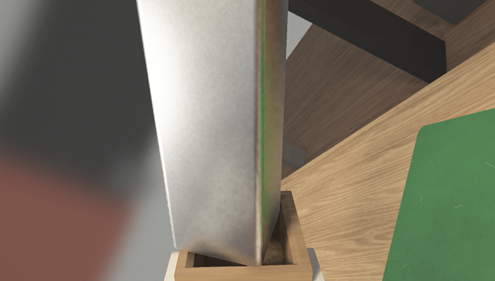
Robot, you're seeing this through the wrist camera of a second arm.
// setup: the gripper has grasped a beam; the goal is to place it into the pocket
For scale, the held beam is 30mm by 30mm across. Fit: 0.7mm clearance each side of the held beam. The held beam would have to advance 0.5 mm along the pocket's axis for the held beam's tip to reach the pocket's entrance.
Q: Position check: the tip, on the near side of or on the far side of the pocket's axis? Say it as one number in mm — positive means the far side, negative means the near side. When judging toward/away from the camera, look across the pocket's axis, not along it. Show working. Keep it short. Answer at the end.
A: Tip at [230, 225], pocket at [242, 226]
Gap along the axis ≈ 0.5 mm
Pushed straight in, it lands at [230, 227]
Its miss has a component of 0.3 px to the near side
Scale that way ≈ 1.95 px/mm
Offset = 0.3 / 1.95 = 0.2 mm
Answer: -0.2
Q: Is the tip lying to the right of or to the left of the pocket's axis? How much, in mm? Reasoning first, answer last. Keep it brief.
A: Tip at [230, 225], pocket at [242, 226]
Gap along the axis ≈ 0.5 mm
Pushed straight in, it lands at [230, 227]
Its miss has a component of 11.9 px left
Scale that way ≈ 2.83 px/mm
Offset = 11.9 / 2.83 = 4.2 mm
Answer: left, 4.2 mm
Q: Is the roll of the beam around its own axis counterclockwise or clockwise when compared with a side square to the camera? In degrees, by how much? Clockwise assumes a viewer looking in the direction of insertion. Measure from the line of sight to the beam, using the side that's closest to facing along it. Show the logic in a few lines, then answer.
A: Across its tip, its midline runs from [191, 217] to [272, 234]
Square to the camera, that would run from [187, 228] to [272, 223]
So it's rolled about 21° clockwise
Answer: clockwise, 21°
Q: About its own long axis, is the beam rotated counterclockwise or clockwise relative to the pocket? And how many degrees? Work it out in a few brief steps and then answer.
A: Across its tip, its midline runs from [191, 217] to [272, 234]
Matched to the pocket, that would run from [187, 227] to [273, 224]
So it's rolled about 19° clockwise
Answer: clockwise, 19°
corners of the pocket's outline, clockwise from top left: [202, 200], [281, 198], [294, 259], [192, 262]
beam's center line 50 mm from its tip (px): [223, 87]
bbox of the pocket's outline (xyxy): [192, 198, 294, 262]
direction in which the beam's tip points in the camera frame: [0.02, 0.90, 0.44]
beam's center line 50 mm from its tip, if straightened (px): [223, 87]
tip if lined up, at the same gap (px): [242, 224]
